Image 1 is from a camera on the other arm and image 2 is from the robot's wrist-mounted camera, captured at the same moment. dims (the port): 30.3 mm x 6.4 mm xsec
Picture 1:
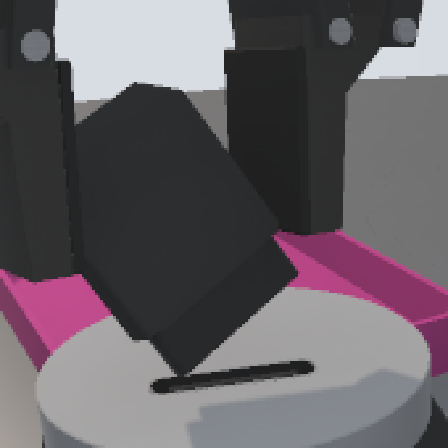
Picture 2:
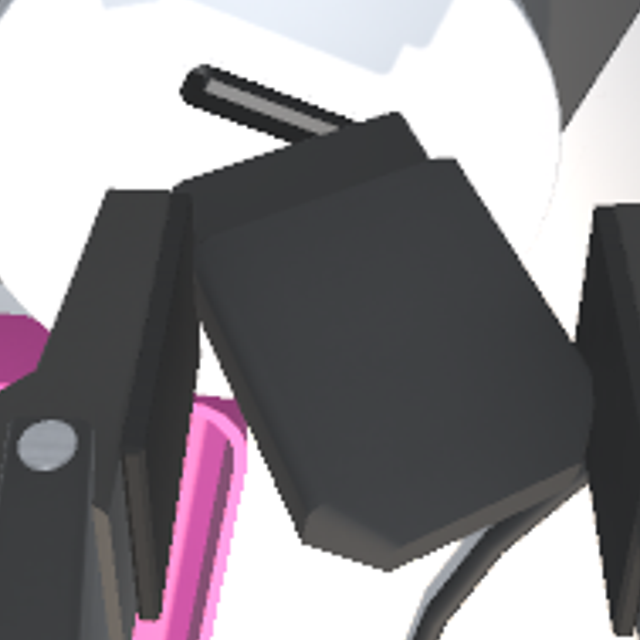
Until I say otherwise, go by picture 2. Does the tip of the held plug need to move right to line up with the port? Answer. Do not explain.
yes
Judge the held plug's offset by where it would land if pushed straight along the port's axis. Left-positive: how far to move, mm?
-1.4 mm
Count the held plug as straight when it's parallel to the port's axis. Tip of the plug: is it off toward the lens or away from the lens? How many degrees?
Toward the lens, 25°
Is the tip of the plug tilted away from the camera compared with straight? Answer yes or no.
no
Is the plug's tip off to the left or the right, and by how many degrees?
The left, 21°
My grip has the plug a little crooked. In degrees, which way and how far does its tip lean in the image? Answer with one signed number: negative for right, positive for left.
21°
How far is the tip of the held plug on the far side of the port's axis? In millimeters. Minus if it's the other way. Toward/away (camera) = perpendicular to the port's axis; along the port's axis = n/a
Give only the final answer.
-1.6
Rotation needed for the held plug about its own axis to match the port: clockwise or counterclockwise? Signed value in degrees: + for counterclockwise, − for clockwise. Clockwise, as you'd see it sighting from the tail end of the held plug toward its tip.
-25
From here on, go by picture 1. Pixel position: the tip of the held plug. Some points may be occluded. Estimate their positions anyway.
(239, 323)
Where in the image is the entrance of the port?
(232, 376)
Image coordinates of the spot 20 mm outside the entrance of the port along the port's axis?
(223, 275)
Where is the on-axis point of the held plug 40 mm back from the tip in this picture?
(104, 144)
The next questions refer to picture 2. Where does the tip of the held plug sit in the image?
(288, 158)
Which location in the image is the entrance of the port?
(297, 122)
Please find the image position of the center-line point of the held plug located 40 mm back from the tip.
(457, 466)
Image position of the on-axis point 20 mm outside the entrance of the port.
(305, 216)
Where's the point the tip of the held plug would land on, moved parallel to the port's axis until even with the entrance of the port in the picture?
(284, 111)
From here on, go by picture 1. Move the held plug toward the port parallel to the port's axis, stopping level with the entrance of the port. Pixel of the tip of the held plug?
(244, 377)
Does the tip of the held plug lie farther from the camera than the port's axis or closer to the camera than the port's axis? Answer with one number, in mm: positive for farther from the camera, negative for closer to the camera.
-0.6
